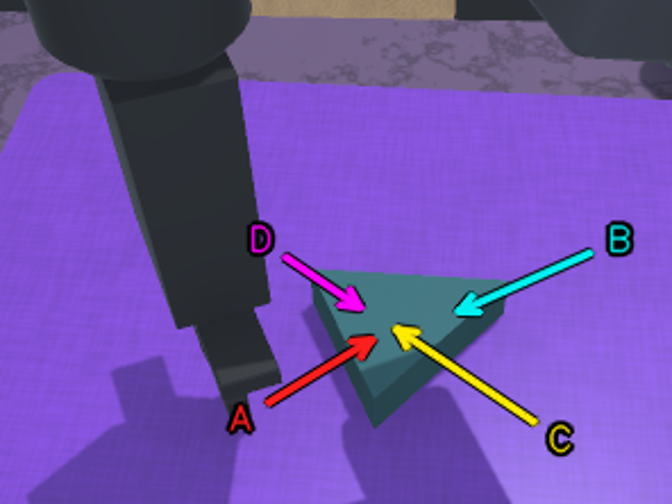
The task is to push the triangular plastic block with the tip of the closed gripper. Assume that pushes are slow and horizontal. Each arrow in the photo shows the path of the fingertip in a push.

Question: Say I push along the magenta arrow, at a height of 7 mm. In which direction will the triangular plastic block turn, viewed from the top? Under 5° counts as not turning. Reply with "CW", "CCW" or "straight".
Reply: CCW
